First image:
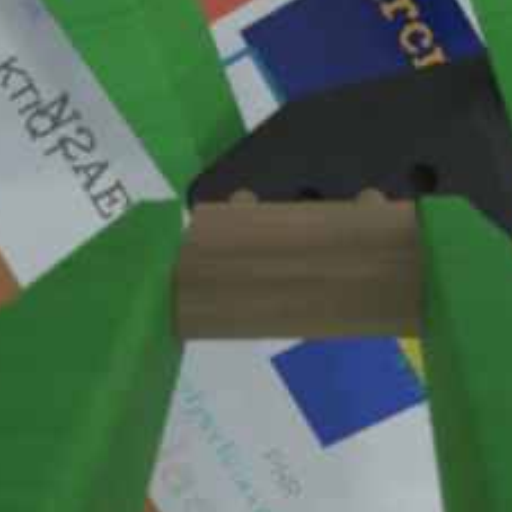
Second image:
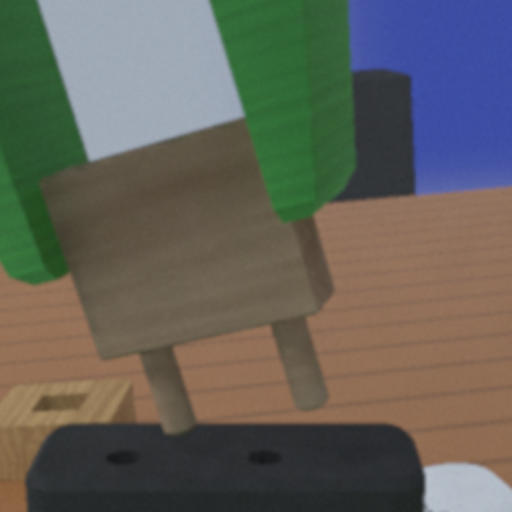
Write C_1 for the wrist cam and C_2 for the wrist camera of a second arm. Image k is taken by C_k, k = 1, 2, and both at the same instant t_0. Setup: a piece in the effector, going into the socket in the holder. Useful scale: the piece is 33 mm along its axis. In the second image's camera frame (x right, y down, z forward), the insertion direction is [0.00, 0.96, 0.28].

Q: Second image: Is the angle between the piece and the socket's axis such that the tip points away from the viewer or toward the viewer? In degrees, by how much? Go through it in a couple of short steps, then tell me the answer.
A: If it were straight, the piece would be seen about 69° from end-on
It's seen about 73° from end-on
Its back end leans 73 - 69 = 4° away from the viewer, so its tip points toward the viewer
Final answer: Toward, 4°

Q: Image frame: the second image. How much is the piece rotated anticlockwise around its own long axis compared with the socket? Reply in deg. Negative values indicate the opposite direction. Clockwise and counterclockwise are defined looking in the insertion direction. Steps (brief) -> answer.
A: Across its tip, its midline runs from [167, 433] to [329, 403]
Matched to the socket, that would run from [162, 443] to [332, 394]
So it's rolled about 17° clockwise
Final answer: -17

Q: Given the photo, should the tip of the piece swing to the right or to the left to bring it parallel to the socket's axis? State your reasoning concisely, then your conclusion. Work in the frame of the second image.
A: Tip at [246, 418]
30 mm back along its center line: [167, 169]
If it were straight, that would be at [245, 159]
The difference has a component of 78.3 px to the left
At about 9.16 px/mm, that's 78.3 / 9.16 = 8.5 mm
Its back end leans asin(8.5 / 30) = 16° that way, so its tip points to the right
Final answer: Left

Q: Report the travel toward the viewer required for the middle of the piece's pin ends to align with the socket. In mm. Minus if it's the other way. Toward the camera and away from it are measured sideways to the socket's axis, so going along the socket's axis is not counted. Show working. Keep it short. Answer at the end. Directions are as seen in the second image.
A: The second image: tip at [246, 418], socket at [194, 457]
The first image: tip at [307, 202], socket at [365, 190]
Let g be the gap along the axis, d the offset away from the second image's camera, and s the offset to the right in the second image
s ≈ 6.2 mm
In the second image it looks 4.3 mm out along the axis: 0.92 g + 0.39 d - 0.01 s = 4.3
In the first image it looks -5.0 mm across the axis (right is positive): 0.83 d - 0.56 s = -5.0
Solving: g = 5.5 mm, d = -1.8 mm
Final answer: -1.8

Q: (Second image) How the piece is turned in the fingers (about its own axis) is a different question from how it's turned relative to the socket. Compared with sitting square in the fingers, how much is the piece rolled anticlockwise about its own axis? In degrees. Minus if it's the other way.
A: 0
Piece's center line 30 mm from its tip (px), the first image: [300, 293]
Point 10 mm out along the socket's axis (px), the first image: [344, 217]
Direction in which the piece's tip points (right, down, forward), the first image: [-0.02, -0.15, 0.99]
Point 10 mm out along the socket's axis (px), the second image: [192, 377]
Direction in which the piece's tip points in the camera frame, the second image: [0.29, 0.93, 0.22]
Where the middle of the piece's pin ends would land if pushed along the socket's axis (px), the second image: [246, 462]
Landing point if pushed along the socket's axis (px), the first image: [319, 188]
